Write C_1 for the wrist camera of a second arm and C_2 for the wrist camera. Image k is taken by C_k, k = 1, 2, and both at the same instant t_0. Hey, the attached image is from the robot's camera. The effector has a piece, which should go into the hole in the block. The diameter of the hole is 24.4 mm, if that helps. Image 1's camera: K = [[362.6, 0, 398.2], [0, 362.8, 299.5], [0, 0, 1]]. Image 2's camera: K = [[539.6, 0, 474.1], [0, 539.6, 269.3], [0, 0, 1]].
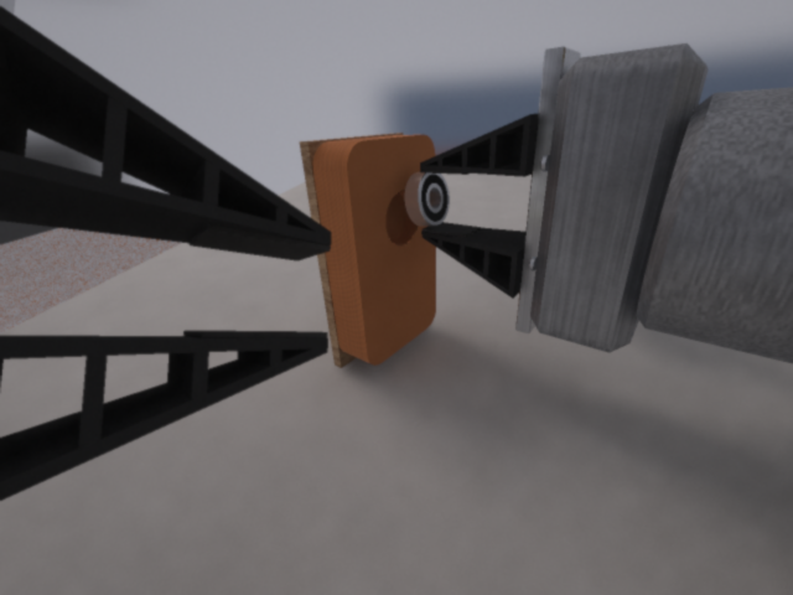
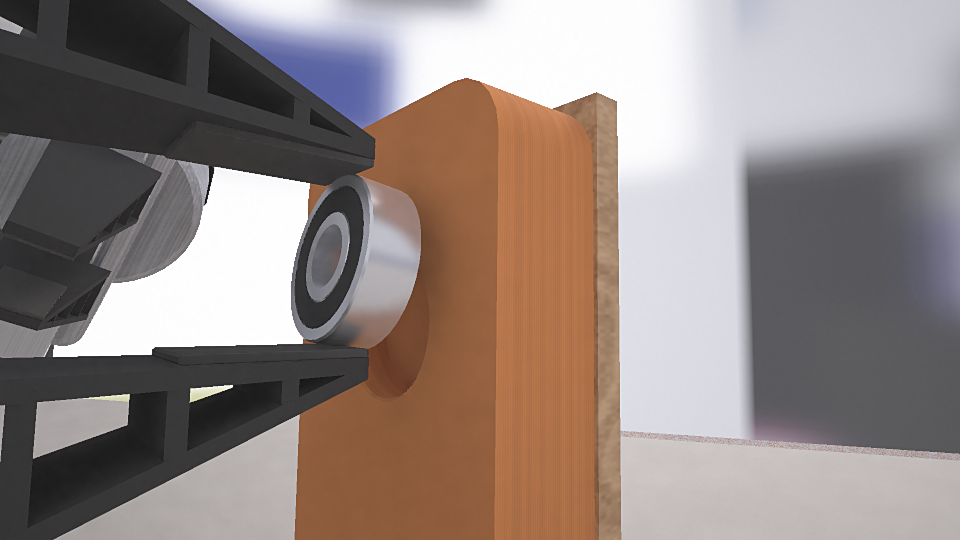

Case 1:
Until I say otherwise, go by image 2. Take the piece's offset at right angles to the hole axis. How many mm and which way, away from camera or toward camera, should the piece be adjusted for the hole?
6 mm away from the camera.

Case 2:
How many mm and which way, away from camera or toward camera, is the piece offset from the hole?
6 mm toward the camera.

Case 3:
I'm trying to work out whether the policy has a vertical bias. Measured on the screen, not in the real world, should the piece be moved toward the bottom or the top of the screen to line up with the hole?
Bottom

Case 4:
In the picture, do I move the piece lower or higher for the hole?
Move it lower in the picture.

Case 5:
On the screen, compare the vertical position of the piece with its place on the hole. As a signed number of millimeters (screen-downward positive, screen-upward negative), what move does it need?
+8 mm

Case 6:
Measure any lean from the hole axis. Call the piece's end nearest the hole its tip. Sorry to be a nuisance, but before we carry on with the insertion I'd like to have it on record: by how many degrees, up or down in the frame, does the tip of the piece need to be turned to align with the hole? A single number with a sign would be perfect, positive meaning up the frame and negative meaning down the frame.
+9°

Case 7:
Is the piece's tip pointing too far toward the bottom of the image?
Yes
